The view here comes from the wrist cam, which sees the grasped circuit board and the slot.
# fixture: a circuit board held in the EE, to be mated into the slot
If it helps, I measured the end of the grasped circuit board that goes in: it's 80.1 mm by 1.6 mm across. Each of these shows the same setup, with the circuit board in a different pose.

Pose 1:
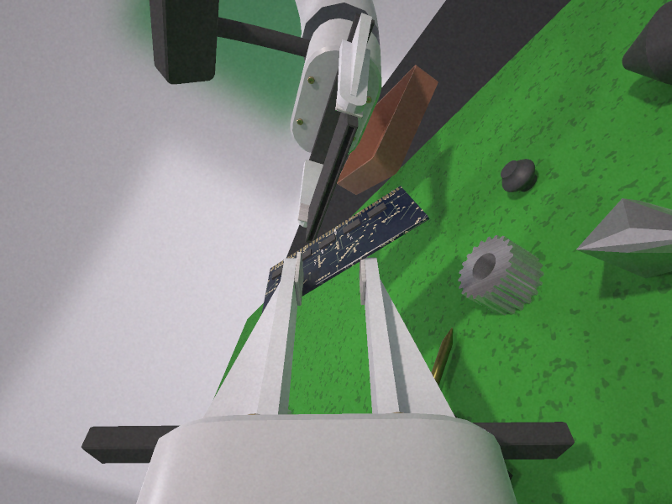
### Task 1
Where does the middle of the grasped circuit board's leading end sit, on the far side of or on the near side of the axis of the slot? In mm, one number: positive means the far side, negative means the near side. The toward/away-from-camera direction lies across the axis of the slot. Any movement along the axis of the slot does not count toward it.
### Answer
0.8
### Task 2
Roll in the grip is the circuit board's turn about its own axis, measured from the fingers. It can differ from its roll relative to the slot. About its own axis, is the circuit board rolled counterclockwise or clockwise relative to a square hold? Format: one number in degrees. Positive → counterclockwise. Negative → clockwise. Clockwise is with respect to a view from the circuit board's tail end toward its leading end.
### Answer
32
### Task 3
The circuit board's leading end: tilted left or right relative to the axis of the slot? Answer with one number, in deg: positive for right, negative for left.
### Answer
-4
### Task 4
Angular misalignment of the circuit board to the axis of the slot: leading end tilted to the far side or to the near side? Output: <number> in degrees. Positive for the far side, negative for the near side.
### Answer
18
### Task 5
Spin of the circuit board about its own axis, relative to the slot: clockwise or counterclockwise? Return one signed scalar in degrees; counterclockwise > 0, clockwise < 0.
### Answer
-40
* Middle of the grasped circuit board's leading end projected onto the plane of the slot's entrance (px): (334, 193)

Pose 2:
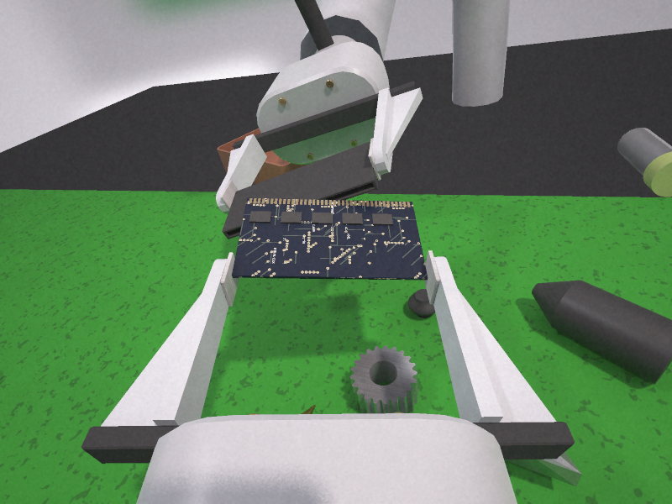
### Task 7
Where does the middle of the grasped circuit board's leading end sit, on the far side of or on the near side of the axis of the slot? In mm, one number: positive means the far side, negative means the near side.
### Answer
-9.2
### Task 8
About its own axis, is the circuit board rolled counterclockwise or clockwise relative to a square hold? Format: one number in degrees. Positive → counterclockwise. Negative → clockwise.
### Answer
-3
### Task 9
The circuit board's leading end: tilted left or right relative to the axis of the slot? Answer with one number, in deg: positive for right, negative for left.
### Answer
-2
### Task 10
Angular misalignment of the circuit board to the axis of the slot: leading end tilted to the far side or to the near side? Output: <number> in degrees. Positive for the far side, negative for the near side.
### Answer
-8
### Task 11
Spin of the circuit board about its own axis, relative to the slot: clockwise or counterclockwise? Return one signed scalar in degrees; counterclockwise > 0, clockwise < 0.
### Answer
-25
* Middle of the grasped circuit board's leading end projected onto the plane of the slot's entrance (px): (330, 199)

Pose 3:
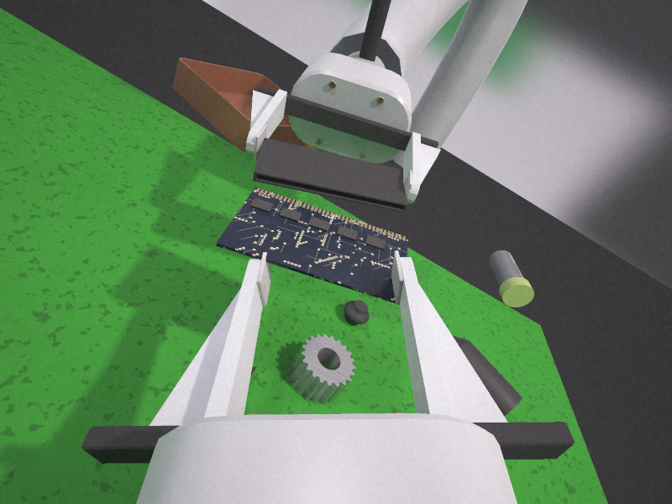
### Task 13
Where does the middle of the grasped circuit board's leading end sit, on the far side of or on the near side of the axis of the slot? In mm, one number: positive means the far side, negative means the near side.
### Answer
-0.1
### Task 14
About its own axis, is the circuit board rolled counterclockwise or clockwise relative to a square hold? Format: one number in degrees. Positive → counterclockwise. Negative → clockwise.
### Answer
-16
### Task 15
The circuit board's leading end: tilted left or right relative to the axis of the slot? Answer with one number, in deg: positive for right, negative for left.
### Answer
11
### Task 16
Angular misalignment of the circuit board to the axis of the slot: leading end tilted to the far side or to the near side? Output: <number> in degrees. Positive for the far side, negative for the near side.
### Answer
3
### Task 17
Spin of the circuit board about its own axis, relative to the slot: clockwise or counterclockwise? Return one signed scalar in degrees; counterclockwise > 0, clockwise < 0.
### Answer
0
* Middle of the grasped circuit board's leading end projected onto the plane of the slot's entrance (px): (332, 193)

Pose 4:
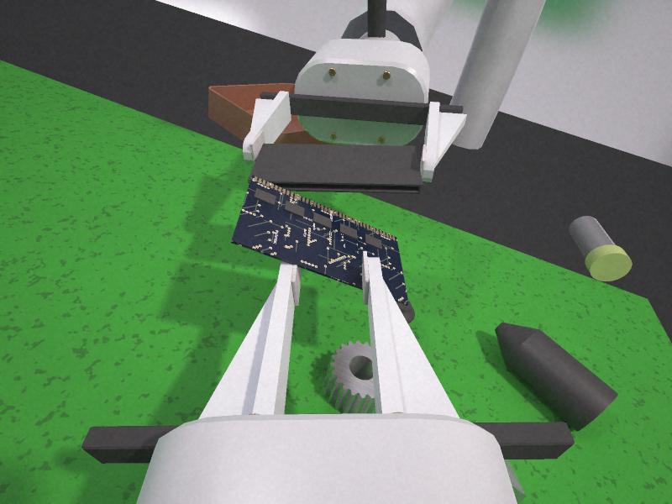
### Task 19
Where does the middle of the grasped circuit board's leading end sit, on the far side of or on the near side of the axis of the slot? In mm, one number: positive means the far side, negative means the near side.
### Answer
10.2
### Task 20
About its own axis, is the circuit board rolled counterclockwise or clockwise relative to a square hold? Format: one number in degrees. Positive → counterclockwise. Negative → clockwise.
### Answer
-29
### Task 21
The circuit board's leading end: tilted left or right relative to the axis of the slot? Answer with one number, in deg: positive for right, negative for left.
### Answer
-3
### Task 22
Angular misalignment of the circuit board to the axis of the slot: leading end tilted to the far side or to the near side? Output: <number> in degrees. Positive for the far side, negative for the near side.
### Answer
1
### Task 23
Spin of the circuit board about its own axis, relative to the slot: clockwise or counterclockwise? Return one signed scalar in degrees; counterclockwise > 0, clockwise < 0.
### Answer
-29
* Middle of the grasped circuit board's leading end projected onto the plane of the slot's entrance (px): (329, 204)

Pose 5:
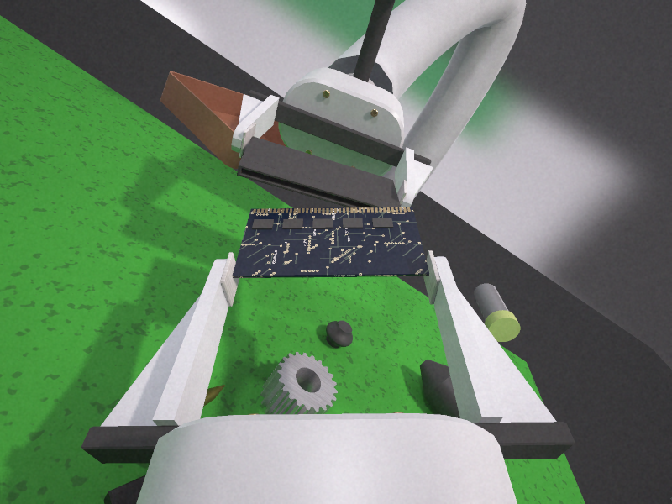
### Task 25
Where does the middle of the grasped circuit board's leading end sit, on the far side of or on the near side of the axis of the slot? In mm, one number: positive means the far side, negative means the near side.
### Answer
5.4
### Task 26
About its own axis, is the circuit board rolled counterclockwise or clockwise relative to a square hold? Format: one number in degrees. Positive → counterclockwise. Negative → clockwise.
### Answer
0
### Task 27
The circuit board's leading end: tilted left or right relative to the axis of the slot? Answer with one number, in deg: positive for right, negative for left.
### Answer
0
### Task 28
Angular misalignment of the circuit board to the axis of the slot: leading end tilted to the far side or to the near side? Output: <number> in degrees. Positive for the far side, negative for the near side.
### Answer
-6
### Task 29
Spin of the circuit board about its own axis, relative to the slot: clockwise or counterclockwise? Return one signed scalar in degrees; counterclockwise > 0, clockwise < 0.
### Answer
19
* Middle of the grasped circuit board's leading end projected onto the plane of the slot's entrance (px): (331, 204)

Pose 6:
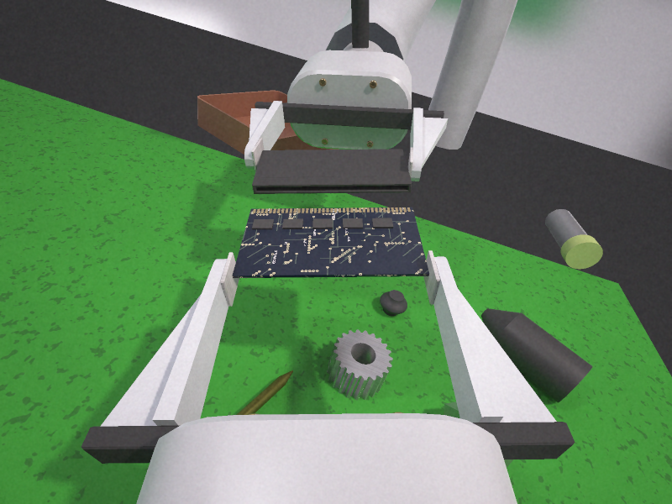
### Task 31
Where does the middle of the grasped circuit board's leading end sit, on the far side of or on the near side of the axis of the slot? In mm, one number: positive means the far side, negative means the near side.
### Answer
0.0
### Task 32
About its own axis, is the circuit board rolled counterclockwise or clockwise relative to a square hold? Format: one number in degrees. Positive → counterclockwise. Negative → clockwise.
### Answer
0
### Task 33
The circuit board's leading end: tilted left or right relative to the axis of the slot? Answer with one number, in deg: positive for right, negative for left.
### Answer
0
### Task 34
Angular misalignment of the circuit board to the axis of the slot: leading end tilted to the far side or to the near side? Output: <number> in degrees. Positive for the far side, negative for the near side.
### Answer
0
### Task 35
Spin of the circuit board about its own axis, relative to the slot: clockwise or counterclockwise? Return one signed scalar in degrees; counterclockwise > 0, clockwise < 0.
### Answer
0
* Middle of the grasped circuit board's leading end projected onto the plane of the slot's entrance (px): (332, 188)

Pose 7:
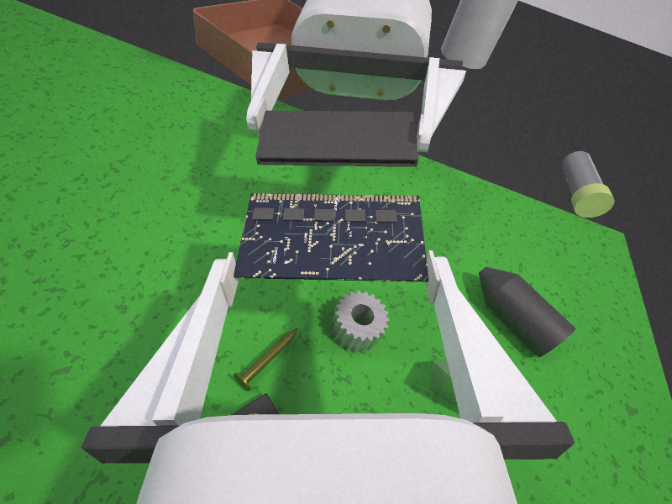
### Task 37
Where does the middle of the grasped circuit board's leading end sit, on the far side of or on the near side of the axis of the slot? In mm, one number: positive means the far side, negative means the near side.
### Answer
-3.4
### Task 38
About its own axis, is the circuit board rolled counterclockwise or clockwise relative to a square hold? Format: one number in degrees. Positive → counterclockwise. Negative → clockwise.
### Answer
0
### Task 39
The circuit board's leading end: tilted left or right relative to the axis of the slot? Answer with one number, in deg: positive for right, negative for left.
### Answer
0
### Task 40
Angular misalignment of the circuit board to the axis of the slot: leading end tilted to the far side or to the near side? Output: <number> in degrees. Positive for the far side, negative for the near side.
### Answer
0
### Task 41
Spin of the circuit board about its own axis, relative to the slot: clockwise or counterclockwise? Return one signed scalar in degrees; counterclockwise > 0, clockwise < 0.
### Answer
0
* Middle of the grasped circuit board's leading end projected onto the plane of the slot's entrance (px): (336, 157)

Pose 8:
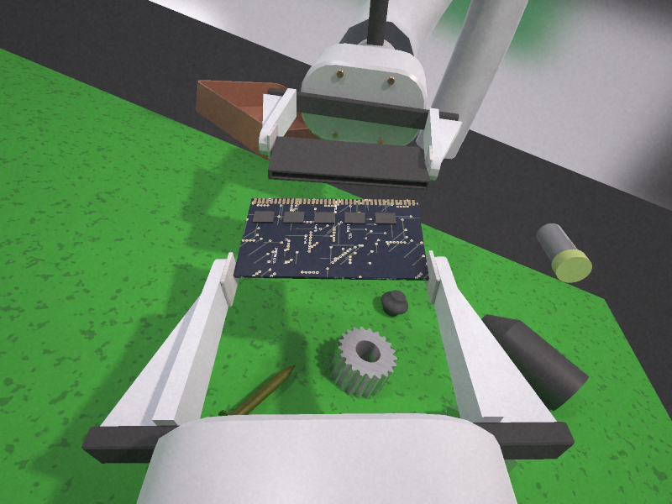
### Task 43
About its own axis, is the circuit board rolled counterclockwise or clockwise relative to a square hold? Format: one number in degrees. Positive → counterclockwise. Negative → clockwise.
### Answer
0
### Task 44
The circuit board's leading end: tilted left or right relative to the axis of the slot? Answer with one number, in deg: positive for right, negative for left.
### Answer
2
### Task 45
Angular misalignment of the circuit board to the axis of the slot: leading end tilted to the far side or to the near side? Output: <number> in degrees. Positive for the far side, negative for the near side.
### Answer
-10
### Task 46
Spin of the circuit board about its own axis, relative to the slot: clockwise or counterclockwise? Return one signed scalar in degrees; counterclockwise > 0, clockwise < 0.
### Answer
5
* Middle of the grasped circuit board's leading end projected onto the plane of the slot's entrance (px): (334, 180)
